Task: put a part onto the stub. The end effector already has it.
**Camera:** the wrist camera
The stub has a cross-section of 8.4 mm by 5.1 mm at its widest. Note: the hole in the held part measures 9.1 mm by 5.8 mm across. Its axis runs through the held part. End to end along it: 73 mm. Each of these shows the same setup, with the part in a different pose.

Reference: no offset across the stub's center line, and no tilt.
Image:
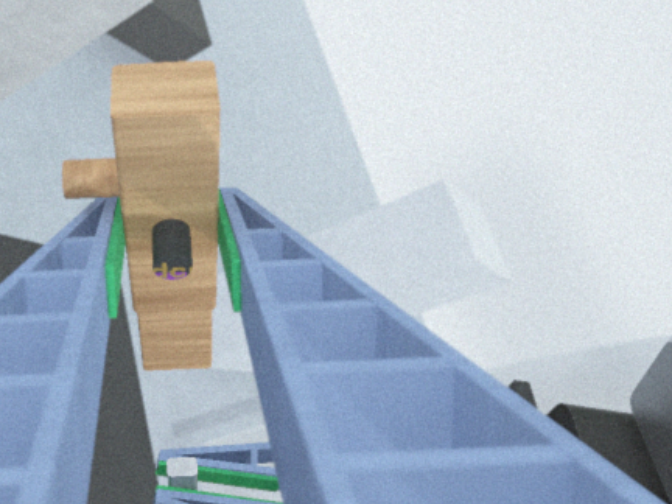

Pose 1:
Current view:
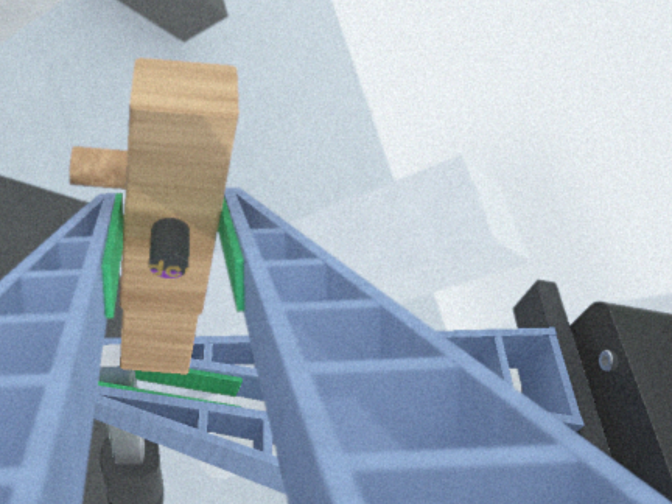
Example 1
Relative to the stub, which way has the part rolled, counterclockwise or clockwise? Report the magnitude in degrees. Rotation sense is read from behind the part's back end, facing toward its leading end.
Clockwise, 3°
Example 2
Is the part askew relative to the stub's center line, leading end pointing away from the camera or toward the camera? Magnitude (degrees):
Toward, 1°
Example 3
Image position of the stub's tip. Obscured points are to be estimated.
[112, 355]
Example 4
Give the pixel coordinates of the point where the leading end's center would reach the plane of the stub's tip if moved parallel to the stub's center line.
[155, 352]
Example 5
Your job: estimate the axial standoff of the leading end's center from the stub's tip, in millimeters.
1 mm

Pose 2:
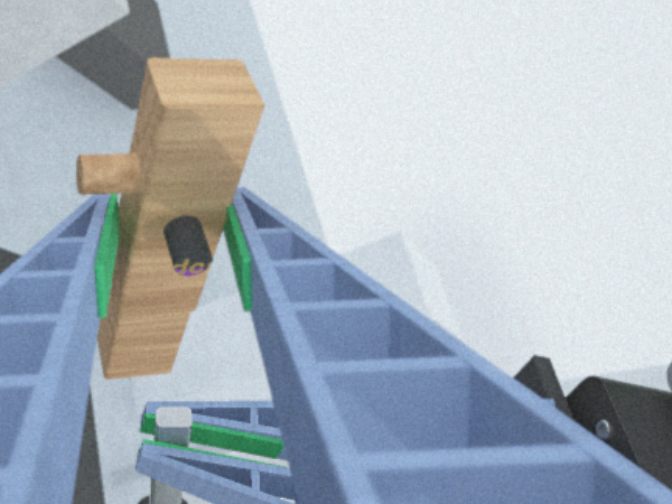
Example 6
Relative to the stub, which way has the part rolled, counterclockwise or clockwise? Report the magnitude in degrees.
Counterclockwise, 11°
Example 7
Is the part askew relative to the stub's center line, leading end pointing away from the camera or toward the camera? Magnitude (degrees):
0°
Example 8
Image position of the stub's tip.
[174, 416]
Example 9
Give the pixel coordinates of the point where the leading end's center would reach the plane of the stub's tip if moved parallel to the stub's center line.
[130, 414]
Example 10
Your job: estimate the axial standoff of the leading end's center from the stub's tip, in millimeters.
25 mm

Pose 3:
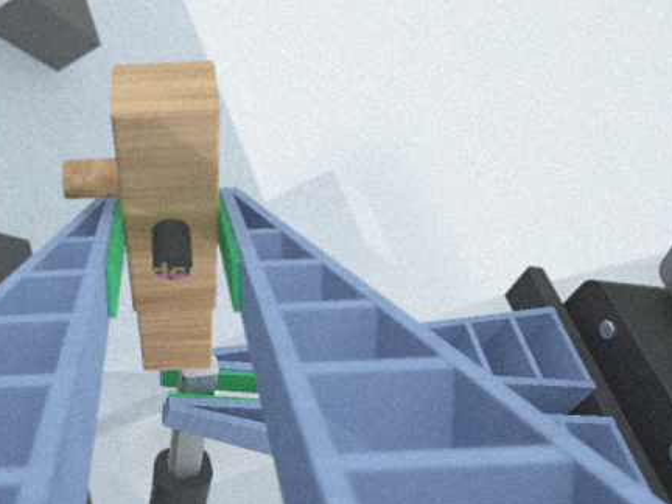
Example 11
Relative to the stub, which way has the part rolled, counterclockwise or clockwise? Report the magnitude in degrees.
Clockwise, 7°
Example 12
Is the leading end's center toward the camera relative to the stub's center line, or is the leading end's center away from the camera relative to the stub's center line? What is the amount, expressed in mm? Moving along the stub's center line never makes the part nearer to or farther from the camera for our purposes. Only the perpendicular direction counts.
Toward, 2 mm
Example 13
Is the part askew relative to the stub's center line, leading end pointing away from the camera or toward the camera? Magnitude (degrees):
Away, 2°
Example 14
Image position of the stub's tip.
[199, 365]
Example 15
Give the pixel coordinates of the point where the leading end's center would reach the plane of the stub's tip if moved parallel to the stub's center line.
[173, 368]
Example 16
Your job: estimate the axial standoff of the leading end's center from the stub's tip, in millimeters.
9 mm

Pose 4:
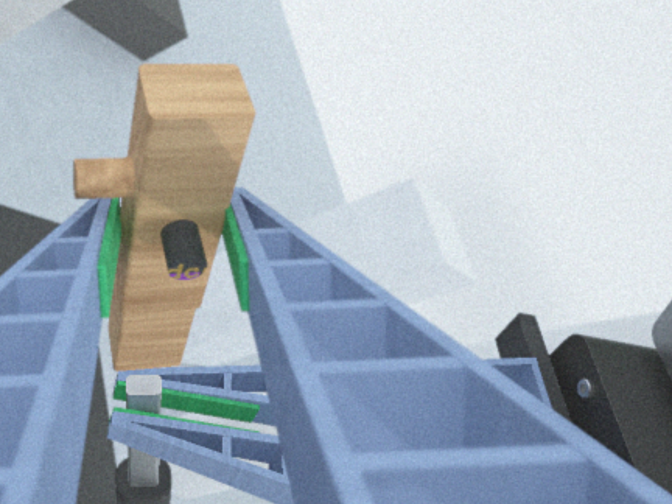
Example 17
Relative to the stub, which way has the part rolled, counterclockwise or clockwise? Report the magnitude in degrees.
Counterclockwise, 8°
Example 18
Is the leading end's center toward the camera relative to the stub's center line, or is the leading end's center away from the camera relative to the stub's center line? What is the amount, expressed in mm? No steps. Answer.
0 mm
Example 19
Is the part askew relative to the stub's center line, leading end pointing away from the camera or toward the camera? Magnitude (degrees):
0°
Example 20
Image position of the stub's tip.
[143, 384]
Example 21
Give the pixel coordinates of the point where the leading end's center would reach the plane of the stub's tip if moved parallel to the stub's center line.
[143, 385]
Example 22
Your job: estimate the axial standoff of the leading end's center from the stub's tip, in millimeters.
18 mm

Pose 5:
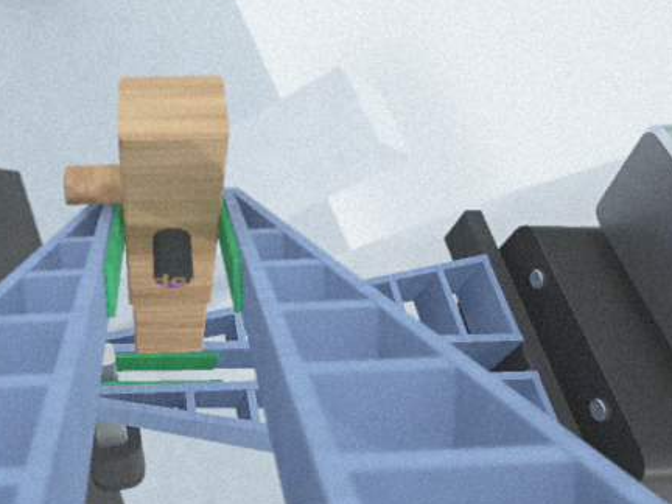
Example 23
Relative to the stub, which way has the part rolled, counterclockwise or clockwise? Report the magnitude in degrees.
Clockwise, 9°
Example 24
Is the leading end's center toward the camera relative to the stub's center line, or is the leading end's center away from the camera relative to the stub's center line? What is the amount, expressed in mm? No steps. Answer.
Away, 3 mm
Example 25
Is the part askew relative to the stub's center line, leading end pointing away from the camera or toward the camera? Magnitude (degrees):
0°
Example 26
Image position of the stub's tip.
[95, 355]
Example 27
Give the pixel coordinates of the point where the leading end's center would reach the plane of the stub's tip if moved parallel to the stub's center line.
[168, 333]
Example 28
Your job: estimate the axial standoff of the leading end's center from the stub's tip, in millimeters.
2 mm

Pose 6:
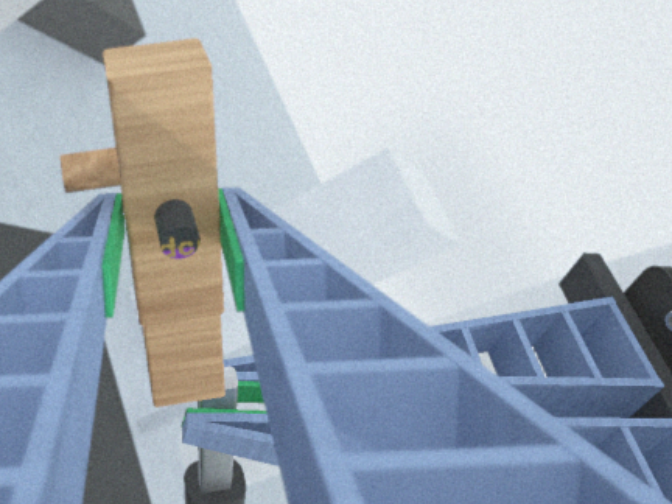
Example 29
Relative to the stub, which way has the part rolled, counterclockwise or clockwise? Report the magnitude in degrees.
0°
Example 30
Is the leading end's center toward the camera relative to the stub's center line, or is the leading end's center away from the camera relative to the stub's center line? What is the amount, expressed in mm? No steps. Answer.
Toward, 3 mm
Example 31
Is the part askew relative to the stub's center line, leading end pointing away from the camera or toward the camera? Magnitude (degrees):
Toward, 13°
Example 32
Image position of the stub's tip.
[217, 379]
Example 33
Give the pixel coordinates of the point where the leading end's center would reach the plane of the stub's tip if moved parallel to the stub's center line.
[185, 390]
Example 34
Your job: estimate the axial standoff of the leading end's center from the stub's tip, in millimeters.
4 mm

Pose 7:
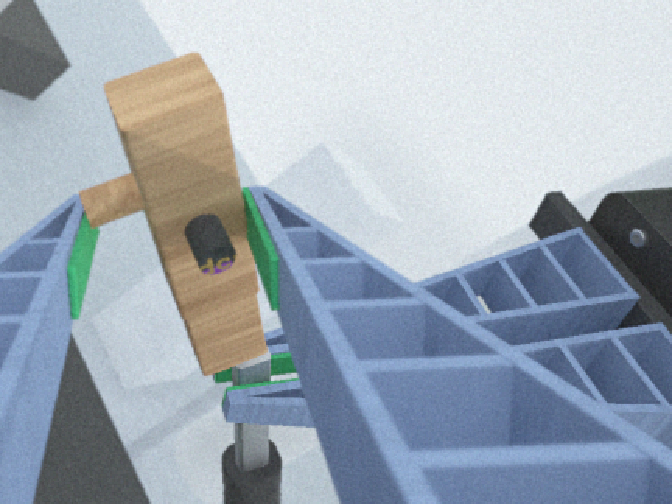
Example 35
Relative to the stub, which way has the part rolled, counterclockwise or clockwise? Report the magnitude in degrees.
Clockwise, 1°
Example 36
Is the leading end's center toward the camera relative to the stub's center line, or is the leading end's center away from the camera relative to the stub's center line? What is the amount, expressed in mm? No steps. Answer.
Toward, 2 mm
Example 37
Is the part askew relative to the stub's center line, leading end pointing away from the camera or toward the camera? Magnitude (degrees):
Away, 1°
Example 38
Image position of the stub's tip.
[250, 354]
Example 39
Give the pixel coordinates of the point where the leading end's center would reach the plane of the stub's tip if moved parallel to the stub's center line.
[227, 362]
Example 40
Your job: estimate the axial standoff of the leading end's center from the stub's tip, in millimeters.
8 mm
